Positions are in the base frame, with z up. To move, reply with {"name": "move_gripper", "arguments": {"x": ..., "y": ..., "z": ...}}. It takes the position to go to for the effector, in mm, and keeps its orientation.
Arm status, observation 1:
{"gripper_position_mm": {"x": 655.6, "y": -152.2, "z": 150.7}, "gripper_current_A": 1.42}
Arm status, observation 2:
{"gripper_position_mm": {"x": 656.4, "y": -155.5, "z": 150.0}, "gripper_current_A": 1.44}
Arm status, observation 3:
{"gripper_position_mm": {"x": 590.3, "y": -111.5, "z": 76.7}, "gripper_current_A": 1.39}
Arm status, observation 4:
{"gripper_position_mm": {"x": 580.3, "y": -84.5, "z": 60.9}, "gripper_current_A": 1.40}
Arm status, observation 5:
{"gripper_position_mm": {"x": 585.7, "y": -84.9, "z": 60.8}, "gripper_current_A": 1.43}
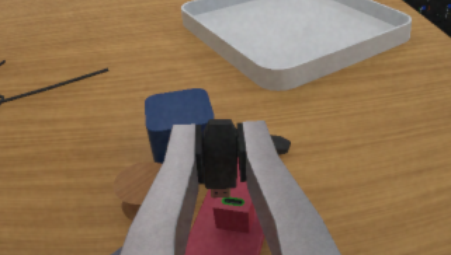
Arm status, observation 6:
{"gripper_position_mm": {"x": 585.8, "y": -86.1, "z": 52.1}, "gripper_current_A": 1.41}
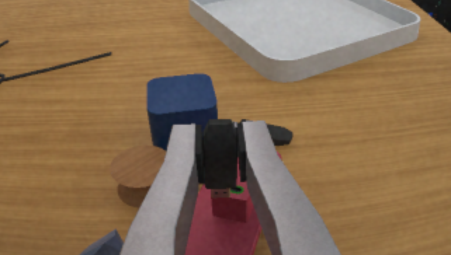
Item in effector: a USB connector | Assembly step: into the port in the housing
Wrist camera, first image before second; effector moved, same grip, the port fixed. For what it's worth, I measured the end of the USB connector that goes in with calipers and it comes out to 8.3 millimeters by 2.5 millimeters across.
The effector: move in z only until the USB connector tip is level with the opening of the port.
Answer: {"name": "move_gripper", "arguments": {"x": 585.8, "y": -86.1, "z": 48.0}}
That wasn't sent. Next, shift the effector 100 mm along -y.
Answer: {"name": "move_gripper", "arguments": {"x": 585.8, "y": -186.1, "z": 52.1}}
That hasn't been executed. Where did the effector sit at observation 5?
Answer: {"x": 585.7, "y": -84.9, "z": 60.8}
